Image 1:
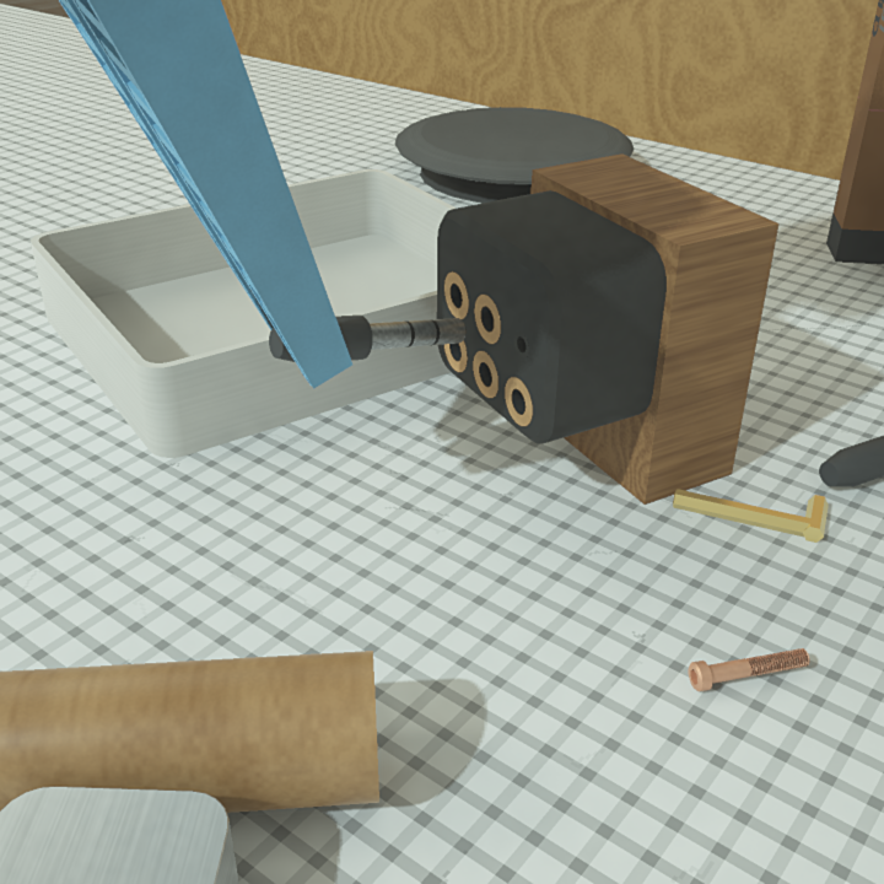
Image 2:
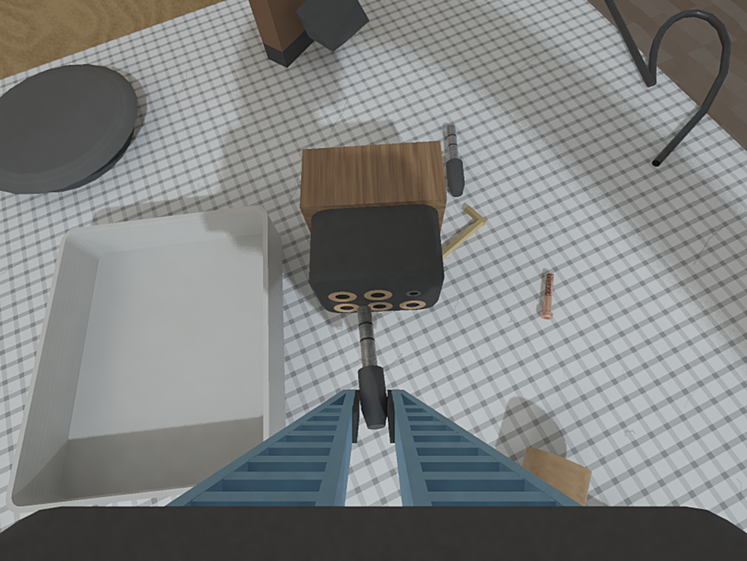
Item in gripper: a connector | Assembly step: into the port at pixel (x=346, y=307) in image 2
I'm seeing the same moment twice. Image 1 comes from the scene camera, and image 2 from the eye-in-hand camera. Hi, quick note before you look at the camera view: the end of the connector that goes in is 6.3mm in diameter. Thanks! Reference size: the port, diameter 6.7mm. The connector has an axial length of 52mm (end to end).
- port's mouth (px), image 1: [455, 349]
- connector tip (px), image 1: [461, 330]
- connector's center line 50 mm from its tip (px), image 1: [285, 342]
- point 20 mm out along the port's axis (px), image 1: [388, 366]
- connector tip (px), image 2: [363, 307]
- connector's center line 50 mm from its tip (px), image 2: [375, 420]
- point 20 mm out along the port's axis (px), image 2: [347, 349]
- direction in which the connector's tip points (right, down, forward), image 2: [-0.10, -0.82, 0.56]
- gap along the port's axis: 3.6 mm
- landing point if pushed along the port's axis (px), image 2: [363, 299]
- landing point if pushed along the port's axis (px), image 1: [473, 327]
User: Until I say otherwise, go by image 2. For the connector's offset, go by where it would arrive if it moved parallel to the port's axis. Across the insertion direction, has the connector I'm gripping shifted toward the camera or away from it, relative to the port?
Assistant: It has shifted toward the camera.
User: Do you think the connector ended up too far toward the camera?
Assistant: Yes
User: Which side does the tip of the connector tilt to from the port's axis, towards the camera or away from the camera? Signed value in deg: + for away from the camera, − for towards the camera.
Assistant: 12
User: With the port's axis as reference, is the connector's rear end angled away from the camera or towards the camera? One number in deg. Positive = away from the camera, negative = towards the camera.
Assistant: -12
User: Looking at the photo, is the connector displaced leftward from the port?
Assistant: No
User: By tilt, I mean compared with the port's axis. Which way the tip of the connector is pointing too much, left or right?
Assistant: It points too much to the left.
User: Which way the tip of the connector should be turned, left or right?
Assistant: It should be turned to the right.
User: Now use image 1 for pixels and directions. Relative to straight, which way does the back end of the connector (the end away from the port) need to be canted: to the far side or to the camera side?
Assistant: Far side
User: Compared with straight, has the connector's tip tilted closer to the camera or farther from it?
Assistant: Farther from the camera.
